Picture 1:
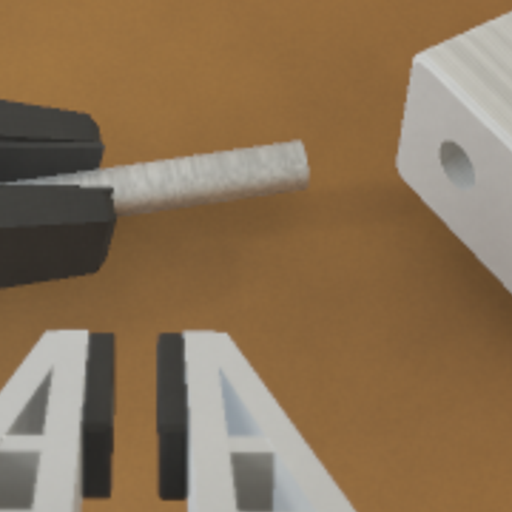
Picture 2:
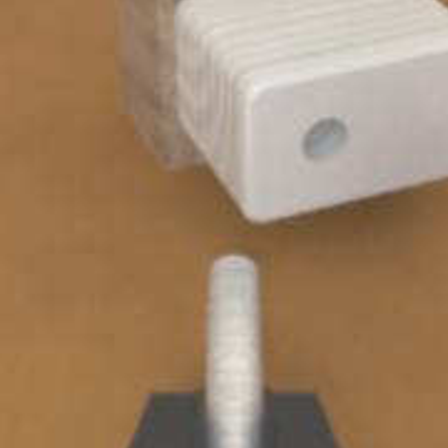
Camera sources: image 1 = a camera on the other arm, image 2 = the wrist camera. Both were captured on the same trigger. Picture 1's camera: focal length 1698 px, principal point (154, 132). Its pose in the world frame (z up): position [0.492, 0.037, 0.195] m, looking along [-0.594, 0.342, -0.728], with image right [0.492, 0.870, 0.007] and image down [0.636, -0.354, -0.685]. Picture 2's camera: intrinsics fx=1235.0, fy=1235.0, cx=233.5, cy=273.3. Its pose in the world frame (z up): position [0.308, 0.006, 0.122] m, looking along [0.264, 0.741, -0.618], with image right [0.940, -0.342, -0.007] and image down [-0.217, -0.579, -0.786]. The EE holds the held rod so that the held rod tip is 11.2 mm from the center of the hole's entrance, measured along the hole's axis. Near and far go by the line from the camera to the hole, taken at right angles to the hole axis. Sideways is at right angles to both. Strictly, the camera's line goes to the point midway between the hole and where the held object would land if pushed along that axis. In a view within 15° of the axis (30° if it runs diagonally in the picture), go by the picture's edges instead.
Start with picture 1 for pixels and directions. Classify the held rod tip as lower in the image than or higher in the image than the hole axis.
Higher

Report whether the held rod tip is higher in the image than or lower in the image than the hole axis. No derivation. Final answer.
Higher

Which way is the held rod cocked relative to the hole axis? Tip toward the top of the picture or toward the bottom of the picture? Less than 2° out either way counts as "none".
Down

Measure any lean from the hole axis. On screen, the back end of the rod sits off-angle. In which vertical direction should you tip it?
Down

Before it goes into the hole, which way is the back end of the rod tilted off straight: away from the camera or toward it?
The back end is tilted 15° away from the camera.

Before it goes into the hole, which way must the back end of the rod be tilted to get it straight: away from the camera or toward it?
The back end must be tilted 15° toward the camera.

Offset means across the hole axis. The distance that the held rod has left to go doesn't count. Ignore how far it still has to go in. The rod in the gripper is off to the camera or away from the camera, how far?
Away from the camera, 21 mm.

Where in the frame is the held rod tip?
(303, 164)

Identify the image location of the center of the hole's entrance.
(457, 165)

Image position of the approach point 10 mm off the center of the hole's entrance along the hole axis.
(399, 193)

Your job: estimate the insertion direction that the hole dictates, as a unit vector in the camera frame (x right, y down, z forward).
[0.85, -0.38, 0.36]

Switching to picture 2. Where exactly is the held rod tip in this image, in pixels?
(233, 274)

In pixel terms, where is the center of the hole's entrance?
(325, 140)

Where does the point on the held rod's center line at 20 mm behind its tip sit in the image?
(233, 370)

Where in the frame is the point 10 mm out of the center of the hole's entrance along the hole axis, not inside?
(354, 174)

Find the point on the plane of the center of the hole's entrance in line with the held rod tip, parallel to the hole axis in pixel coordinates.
(206, 233)

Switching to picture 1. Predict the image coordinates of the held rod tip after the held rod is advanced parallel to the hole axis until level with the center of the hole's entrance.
(364, 136)
